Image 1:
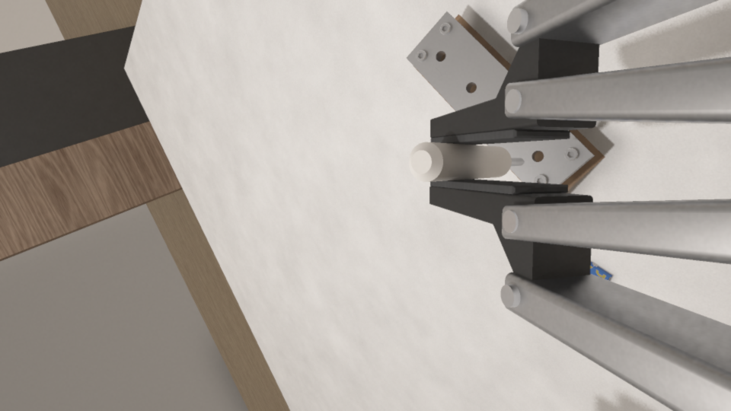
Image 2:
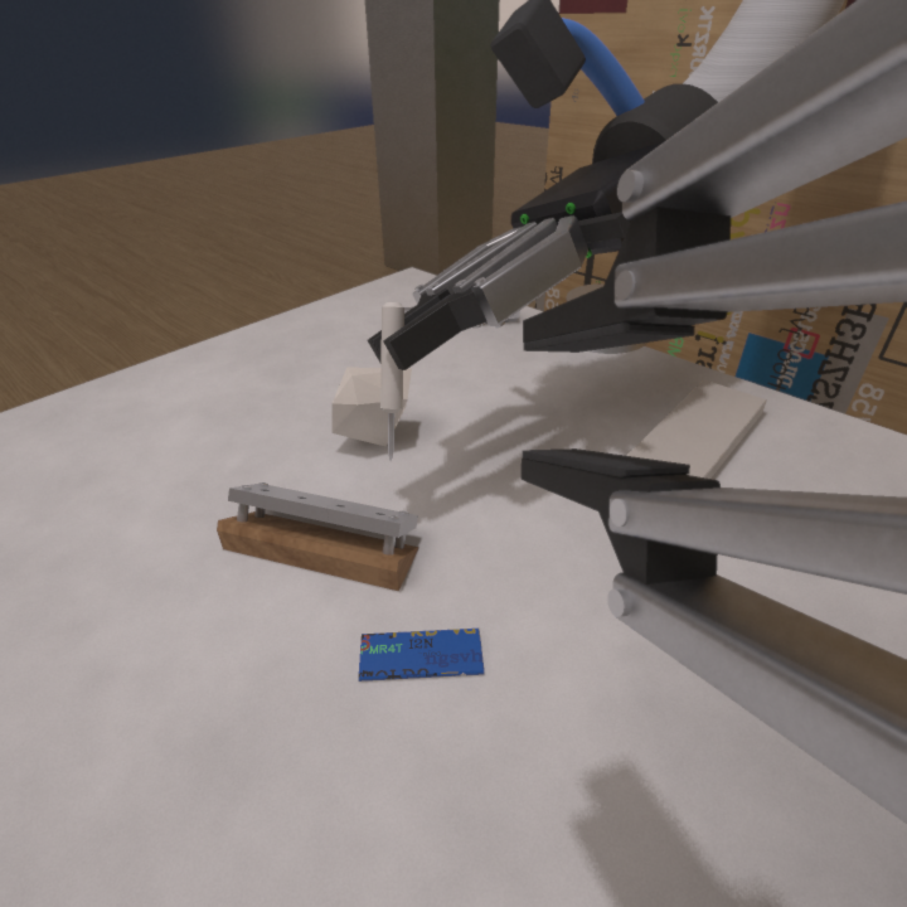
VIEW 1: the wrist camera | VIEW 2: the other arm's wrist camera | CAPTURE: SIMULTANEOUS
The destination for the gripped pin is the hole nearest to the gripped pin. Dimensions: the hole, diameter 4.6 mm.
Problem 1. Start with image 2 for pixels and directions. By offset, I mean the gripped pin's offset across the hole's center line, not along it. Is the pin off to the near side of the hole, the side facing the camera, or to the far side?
near
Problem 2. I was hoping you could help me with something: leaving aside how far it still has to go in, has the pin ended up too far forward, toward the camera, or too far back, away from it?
forward
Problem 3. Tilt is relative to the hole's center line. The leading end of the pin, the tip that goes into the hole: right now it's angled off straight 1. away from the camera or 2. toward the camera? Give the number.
1
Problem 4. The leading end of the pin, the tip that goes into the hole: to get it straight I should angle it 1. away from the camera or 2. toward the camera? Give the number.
2
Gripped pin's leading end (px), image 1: (524, 161)
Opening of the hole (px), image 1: (537, 156)
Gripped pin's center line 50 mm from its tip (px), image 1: (459, 162)
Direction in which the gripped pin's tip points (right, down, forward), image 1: [0.61, -0.07, 0.79]
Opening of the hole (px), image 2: (380, 514)
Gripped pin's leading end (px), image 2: (390, 461)
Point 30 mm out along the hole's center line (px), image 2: (389, 450)
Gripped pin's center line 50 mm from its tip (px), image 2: (392, 349)
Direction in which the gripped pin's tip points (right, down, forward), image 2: [-0.03, 0.98, 0.20]
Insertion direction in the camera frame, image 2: [-0.15, 0.99, 0.08]
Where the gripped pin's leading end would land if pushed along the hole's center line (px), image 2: (382, 515)
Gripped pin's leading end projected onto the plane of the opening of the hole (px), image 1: (536, 164)
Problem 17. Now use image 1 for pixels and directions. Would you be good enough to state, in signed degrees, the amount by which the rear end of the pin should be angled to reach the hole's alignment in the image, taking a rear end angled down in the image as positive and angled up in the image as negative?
-2°
